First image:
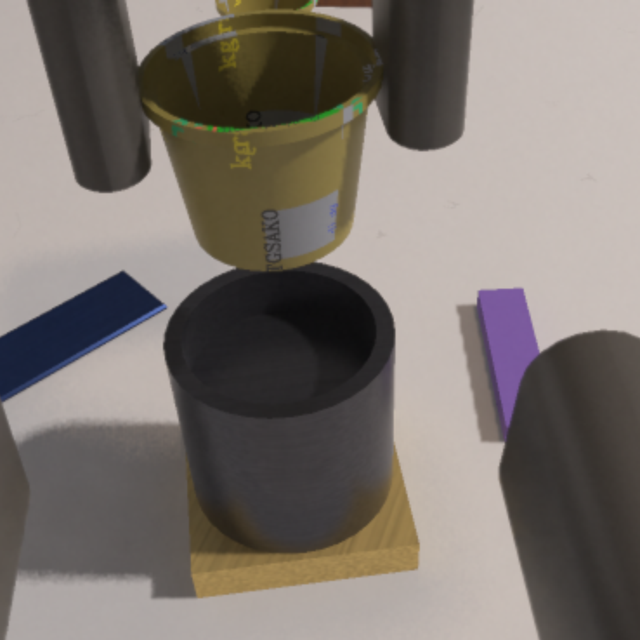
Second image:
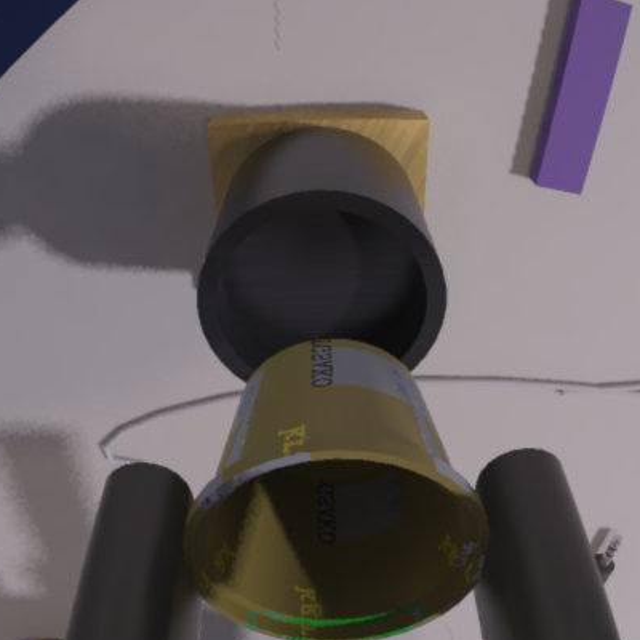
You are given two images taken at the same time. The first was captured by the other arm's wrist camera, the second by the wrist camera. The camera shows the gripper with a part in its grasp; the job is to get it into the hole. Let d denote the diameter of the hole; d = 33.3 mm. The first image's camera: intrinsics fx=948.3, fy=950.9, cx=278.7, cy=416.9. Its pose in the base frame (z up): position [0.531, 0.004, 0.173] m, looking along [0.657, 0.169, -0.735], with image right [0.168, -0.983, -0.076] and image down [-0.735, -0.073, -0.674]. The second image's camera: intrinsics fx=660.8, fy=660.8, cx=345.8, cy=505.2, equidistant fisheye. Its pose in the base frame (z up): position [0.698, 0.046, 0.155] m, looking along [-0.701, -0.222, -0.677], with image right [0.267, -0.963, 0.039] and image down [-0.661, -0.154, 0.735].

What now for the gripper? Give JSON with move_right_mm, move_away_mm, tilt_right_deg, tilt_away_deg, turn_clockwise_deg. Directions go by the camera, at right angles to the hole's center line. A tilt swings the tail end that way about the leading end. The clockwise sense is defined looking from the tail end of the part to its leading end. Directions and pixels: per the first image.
{"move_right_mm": -1.0, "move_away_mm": 2.2, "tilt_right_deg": 0, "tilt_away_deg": 0, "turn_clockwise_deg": 0}

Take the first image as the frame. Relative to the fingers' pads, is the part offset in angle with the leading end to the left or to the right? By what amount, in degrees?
0 deg
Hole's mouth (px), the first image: (278, 332)
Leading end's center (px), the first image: (273, 220)
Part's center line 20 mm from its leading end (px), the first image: (261, 96)
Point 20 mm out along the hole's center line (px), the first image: (268, 236)
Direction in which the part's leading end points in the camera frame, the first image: [0.08, 0.67, 0.73]
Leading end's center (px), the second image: (331, 416)
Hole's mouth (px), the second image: (321, 307)
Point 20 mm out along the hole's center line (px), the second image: (323, 382)
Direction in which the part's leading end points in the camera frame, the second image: [-0.04, -0.73, 0.68]
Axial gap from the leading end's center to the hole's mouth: 25 mm
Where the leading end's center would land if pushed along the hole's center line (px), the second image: (328, 318)
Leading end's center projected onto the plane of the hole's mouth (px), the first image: (285, 340)
